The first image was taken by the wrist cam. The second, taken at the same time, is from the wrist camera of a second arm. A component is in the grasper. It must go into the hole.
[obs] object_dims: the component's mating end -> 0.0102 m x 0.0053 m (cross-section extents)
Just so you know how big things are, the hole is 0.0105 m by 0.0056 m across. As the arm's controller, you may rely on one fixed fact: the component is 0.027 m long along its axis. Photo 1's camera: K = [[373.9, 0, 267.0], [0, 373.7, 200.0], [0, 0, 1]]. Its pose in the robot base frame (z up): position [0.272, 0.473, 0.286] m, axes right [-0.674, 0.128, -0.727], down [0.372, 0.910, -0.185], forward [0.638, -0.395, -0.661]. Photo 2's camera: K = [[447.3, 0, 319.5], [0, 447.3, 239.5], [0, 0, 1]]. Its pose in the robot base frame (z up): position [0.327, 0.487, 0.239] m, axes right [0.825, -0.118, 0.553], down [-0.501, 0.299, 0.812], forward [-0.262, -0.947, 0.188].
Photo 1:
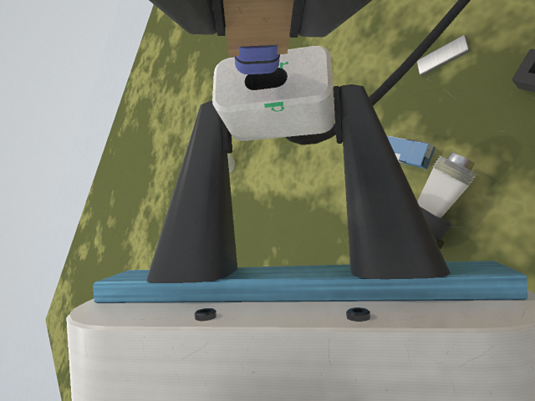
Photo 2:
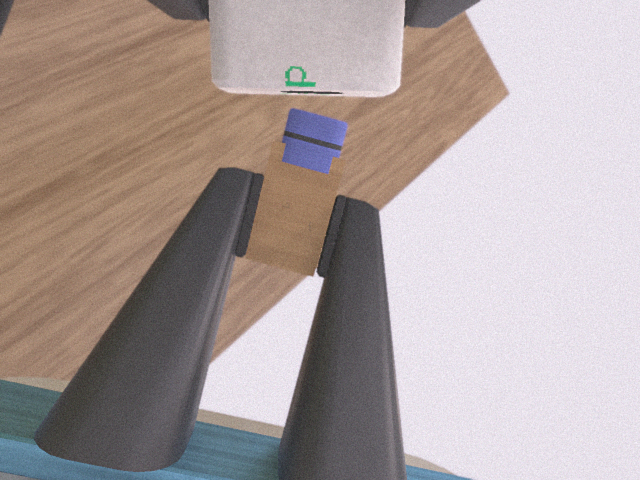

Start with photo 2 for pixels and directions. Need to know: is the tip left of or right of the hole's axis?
Right

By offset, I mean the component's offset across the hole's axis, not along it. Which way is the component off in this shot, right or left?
It's off to the right.

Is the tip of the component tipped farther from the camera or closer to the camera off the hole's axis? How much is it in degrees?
1° farther

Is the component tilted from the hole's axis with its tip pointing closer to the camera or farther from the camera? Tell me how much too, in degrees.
1° farther

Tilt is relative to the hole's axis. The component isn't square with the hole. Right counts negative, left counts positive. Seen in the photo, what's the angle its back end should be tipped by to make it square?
-14°

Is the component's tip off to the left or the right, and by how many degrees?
The right, 14°

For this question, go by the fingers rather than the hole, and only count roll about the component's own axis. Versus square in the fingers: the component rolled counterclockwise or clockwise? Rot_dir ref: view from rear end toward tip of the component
Counterclockwise

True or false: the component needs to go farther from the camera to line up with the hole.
False

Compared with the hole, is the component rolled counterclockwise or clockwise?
Counterclockwise

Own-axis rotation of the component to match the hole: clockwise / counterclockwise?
Clockwise

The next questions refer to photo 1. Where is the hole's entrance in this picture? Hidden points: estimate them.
[265, 78]

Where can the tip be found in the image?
[257, 64]

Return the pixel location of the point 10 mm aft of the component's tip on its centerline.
[257, 33]

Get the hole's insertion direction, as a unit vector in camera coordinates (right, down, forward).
[0.21, 0.31, 0.93]

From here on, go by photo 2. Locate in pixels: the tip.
[319, 115]

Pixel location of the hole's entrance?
[312, 92]

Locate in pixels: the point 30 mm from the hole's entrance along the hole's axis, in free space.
[309, 267]

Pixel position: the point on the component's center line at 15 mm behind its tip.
[297, 200]

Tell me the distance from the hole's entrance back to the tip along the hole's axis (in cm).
0.36

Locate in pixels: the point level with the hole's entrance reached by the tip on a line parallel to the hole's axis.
[319, 93]

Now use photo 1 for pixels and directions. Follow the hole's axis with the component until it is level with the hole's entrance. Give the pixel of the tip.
[260, 74]
